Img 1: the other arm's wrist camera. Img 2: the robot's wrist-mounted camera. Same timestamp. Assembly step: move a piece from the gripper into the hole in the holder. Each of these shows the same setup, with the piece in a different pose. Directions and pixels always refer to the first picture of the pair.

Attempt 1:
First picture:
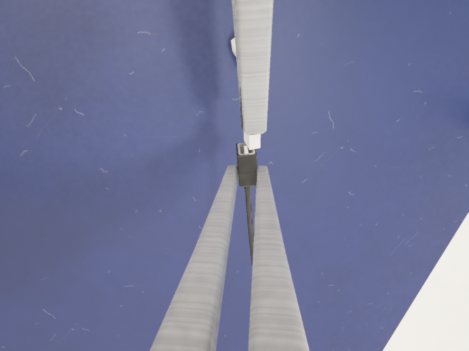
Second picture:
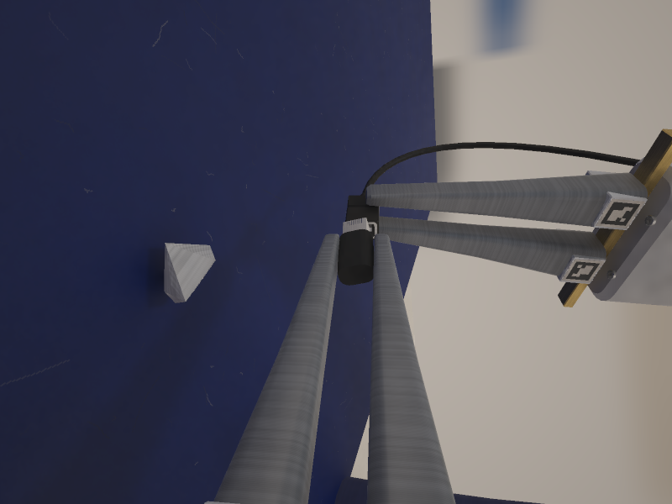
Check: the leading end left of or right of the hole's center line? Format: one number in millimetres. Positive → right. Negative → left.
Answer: 4

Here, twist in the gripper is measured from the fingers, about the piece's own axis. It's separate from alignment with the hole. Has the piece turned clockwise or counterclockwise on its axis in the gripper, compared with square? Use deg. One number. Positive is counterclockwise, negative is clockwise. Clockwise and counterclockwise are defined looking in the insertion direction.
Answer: 12

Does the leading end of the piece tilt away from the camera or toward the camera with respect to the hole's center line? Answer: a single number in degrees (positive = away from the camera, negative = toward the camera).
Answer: 3

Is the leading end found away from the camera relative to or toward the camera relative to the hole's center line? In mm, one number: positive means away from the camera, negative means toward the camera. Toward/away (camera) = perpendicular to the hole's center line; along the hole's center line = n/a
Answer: 3
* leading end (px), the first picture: (252, 144)

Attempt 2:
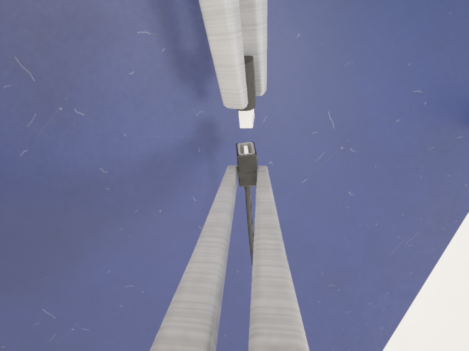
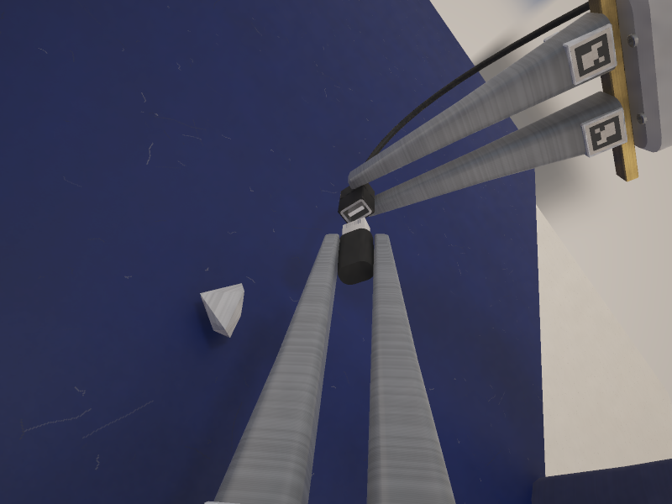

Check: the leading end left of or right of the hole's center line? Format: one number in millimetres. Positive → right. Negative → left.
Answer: 1

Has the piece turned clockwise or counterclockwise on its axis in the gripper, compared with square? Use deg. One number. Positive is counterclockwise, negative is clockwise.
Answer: 22

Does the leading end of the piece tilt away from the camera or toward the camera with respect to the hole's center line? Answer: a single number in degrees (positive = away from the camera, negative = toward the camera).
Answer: 1

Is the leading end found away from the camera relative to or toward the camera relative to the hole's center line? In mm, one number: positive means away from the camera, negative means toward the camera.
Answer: -2
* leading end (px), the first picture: (247, 123)

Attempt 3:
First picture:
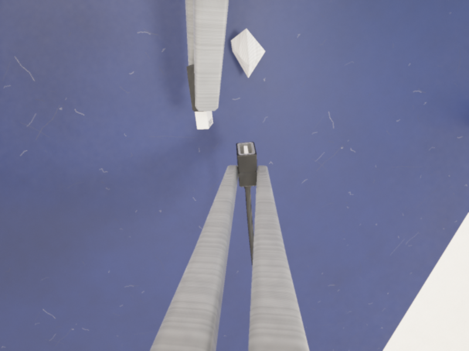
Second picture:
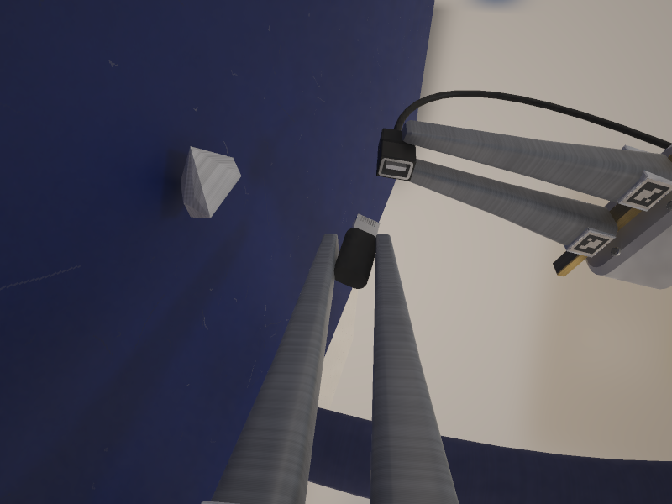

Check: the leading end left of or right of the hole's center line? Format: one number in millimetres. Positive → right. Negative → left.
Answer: -23

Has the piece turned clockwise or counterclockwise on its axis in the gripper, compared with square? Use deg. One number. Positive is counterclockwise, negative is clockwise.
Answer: -24

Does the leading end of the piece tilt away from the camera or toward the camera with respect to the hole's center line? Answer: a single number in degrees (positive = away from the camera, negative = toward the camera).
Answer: -8

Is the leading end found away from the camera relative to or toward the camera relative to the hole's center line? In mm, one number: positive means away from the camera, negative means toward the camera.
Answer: 9
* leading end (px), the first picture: (205, 126)

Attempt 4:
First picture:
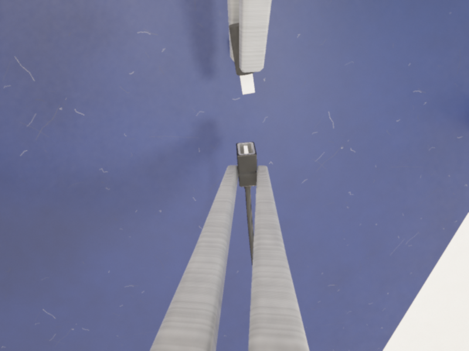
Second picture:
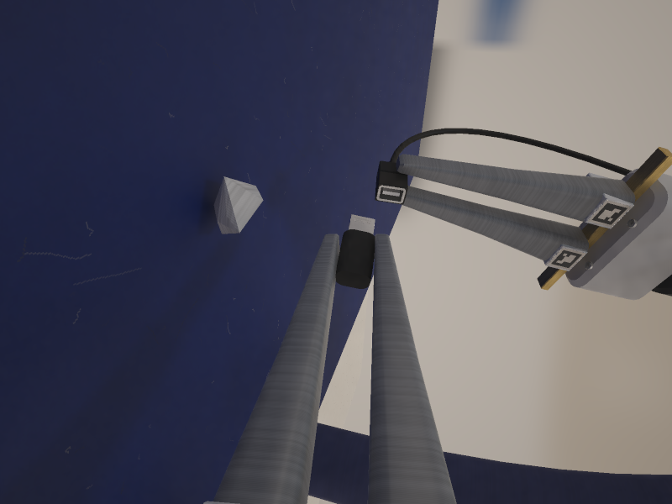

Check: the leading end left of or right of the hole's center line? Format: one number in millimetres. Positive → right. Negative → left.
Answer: 3

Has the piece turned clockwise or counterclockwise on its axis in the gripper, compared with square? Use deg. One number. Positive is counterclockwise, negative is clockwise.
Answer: -13

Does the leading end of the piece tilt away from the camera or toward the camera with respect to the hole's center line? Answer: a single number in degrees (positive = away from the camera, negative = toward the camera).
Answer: -1

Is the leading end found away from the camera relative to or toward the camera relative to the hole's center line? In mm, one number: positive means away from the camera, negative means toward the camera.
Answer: 14
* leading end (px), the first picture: (248, 90)

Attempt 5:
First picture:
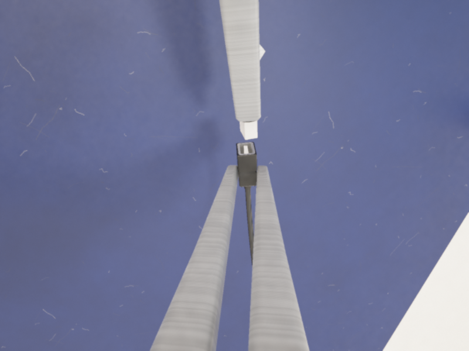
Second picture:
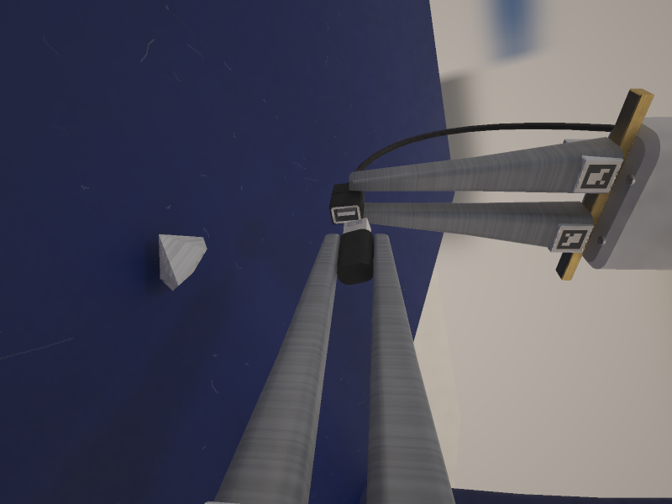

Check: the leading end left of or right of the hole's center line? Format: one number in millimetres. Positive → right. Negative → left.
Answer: 2

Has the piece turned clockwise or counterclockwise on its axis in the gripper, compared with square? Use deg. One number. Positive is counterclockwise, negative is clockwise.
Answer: 16

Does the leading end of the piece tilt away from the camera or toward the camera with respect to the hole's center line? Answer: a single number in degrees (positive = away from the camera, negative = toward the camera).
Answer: 2

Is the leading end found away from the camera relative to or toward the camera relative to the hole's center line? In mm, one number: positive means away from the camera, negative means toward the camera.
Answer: -6
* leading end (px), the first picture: (248, 134)

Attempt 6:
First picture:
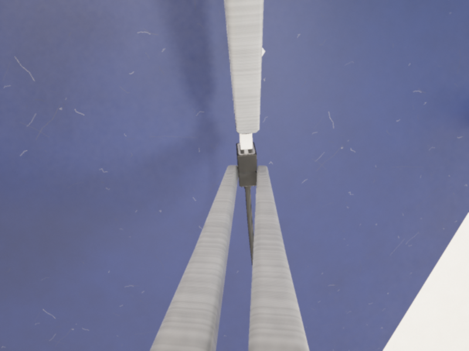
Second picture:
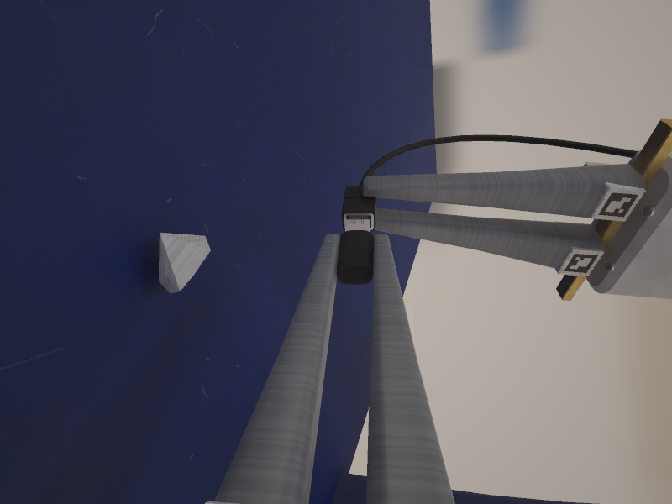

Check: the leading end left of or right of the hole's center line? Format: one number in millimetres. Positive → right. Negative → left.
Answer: 0

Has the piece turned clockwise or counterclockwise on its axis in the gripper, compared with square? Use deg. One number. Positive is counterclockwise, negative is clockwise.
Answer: 0

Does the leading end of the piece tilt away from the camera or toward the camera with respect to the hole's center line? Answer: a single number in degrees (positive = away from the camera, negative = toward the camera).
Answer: 0

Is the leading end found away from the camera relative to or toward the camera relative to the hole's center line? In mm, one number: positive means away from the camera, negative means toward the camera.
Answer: 0
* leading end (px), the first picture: (245, 144)
